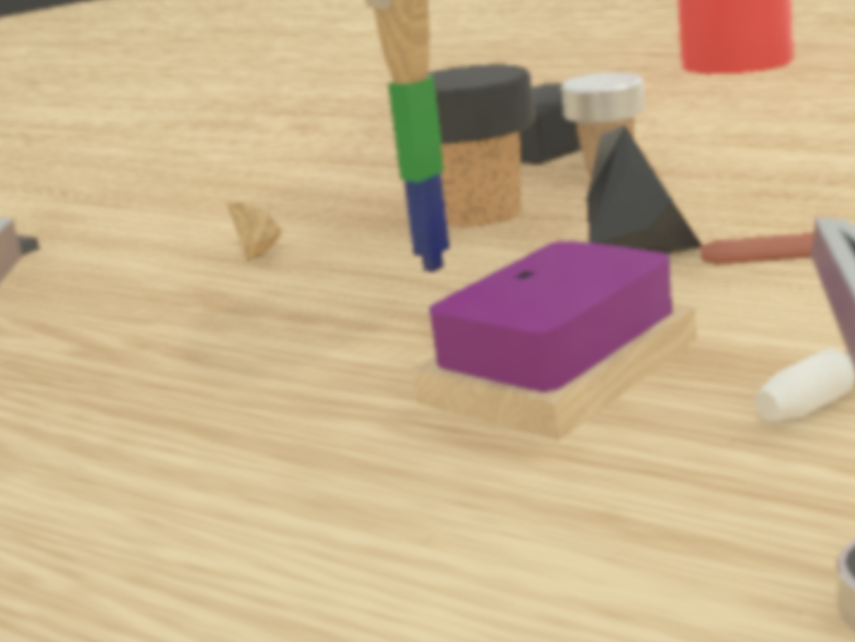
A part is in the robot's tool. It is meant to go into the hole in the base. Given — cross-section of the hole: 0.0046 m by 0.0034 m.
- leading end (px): (433, 269)
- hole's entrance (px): (524, 275)
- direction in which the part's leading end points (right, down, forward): [0.08, 0.94, 0.33]
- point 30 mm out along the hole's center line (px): (510, 148)
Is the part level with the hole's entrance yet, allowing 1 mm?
yes
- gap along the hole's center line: 0.2 mm
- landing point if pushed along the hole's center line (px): (434, 270)
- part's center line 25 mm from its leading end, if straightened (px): (419, 167)
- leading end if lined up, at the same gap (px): (524, 274)
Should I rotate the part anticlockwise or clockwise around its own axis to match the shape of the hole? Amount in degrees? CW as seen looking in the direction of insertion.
Unclear from this view: probably between 34° clockwise and 27° anticlockwise. I'd look again from closer, or from another side.
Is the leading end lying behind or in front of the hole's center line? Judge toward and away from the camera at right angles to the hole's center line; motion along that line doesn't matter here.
behind
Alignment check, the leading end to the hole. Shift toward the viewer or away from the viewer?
toward
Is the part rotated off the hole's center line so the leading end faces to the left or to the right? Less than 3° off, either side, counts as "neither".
neither
